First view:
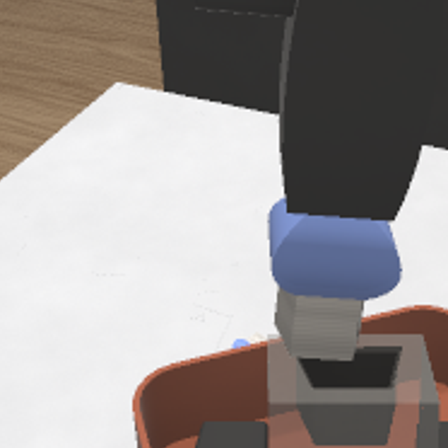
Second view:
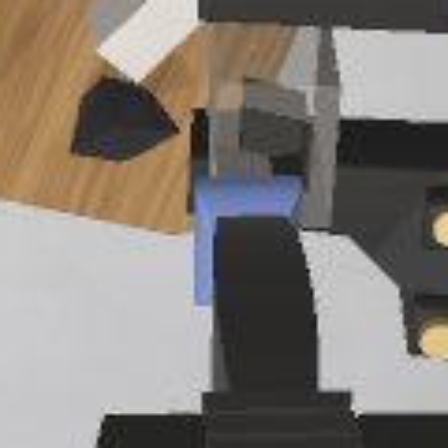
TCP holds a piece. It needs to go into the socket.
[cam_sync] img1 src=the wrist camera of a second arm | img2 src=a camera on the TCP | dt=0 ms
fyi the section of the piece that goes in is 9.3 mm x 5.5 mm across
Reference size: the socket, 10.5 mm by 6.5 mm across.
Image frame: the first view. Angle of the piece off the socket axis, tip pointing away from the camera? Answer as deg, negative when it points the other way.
1

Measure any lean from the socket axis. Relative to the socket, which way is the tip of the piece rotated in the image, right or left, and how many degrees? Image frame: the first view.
Left, 6 degrees

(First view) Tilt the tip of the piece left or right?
Right

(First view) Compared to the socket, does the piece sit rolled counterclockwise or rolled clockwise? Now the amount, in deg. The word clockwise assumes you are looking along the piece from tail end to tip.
Counterclockwise, 2°

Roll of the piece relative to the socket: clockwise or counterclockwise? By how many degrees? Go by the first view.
Counterclockwise, 2°

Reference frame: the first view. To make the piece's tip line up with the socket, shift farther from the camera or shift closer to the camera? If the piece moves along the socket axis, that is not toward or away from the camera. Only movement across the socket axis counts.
Closer

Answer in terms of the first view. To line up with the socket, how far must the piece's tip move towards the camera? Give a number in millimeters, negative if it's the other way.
3.1
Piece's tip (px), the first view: [318, 344]
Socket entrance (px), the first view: [349, 367]
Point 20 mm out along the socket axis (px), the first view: [353, 183]
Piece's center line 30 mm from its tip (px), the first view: [355, 71]
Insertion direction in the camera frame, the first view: [0.00, 0.96, 0.29]
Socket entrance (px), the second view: [274, 156]
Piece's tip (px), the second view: [240, 184]
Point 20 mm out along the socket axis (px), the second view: [285, 278]
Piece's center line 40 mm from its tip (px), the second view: [269, 424]
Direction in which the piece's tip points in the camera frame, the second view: [-0.04, -0.29, 0.96]
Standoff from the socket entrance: 0.6 mm
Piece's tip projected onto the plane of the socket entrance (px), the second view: [240, 180]
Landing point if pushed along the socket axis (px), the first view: [318, 349]

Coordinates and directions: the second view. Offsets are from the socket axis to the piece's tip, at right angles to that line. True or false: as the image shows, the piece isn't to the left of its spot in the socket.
False

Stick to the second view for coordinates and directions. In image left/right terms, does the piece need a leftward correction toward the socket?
No
